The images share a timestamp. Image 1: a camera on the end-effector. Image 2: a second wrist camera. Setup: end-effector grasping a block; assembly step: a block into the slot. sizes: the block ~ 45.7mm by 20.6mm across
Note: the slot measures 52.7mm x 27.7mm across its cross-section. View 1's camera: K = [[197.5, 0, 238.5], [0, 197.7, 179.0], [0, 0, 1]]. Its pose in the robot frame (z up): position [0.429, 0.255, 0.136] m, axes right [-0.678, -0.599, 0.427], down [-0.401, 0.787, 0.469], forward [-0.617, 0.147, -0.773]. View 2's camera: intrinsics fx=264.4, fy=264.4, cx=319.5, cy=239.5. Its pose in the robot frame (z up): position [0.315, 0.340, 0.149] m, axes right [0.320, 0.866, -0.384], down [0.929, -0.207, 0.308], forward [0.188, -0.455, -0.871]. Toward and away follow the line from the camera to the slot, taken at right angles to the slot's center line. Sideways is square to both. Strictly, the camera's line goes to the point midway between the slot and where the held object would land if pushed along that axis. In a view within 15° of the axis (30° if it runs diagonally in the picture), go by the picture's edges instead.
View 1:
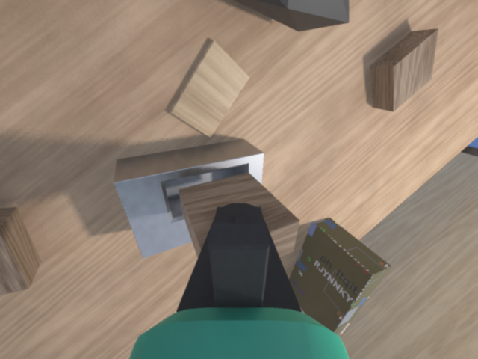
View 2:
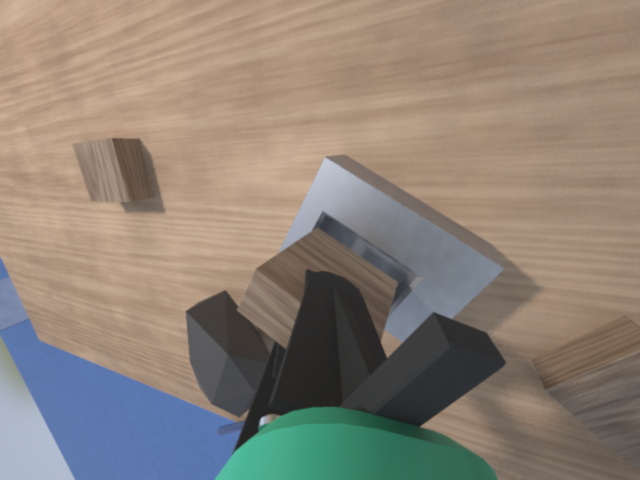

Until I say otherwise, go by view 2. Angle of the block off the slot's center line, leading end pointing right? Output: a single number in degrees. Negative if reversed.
0
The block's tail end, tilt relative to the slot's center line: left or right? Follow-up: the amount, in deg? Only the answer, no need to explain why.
0°
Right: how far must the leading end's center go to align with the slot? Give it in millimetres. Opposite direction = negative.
3.1
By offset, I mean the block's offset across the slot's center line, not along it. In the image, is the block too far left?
Yes
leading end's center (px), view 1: (216, 193)
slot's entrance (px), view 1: (210, 192)
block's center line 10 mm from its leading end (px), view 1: (222, 202)
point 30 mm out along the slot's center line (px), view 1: (227, 221)
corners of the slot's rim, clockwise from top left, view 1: (164, 184), (246, 166), (245, 199), (173, 220)
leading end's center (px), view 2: (346, 269)
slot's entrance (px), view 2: (354, 267)
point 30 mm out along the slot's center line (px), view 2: (334, 296)
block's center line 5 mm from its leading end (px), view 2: (342, 273)
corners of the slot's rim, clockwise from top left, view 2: (324, 216), (417, 278), (384, 316), (301, 257)
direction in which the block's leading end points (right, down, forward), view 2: [0.39, -0.31, 0.87]
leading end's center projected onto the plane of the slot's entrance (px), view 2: (348, 265)
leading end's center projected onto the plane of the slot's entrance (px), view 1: (214, 189)
